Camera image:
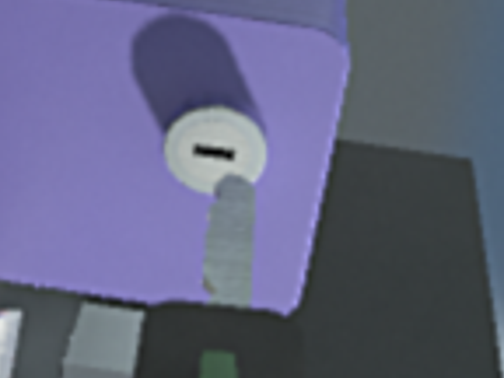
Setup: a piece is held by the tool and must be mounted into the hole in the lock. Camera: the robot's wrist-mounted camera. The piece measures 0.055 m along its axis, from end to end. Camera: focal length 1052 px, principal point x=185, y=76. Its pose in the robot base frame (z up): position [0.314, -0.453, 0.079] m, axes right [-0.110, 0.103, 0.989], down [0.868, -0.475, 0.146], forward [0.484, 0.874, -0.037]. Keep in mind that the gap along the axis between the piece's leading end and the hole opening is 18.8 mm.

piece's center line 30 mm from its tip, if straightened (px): x=220, y=291
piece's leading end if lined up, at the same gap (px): x=205, y=209
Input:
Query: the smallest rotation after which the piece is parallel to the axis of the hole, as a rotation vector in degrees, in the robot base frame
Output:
[2, 0, -7]
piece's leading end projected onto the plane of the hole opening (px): x=239, y=124
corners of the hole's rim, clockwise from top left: x=194, y=143, x=236, y=149, x=234, y=161, x=192, y=155
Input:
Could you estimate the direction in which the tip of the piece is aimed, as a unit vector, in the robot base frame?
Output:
[-0.12, 0.99, -0.03]
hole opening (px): x=214, y=152
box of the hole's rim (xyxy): [192, 143, 236, 161]
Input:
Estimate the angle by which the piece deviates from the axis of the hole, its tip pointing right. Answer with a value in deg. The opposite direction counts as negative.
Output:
-2
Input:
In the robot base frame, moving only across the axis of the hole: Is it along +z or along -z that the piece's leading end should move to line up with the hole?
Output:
-z
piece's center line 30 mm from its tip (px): x=223, y=309
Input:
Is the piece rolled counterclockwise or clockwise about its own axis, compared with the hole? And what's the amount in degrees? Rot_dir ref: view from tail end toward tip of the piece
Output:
counterclockwise, 2°
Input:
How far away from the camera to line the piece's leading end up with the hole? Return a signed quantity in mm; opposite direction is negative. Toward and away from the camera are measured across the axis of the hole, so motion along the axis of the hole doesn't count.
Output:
7.1
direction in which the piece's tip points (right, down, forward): [0.09, -0.58, 0.81]
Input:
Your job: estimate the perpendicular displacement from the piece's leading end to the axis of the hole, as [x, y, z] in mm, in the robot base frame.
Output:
[7.1, 0.0, -4.0]
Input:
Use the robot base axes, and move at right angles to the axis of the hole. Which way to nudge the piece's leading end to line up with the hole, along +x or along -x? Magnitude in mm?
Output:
+x, 7.1 mm
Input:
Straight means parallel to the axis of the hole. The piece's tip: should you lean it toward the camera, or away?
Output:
away
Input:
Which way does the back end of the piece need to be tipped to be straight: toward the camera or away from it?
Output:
The back end needs to be tipped toward the camera.
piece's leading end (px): x=233, y=179
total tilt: 7°
